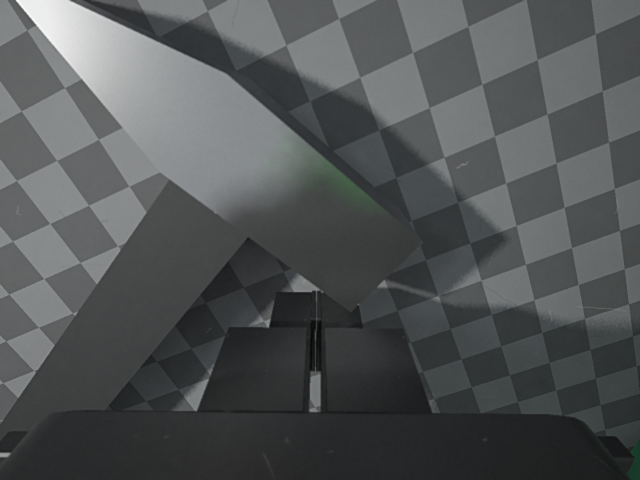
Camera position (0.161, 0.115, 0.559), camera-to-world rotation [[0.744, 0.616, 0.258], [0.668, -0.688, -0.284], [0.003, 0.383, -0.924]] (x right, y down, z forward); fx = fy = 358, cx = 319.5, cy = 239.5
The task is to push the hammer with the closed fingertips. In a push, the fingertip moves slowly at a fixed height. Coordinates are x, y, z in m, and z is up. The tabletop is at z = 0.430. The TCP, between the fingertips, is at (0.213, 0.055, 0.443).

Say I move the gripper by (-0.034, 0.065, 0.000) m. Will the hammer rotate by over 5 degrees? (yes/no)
yes
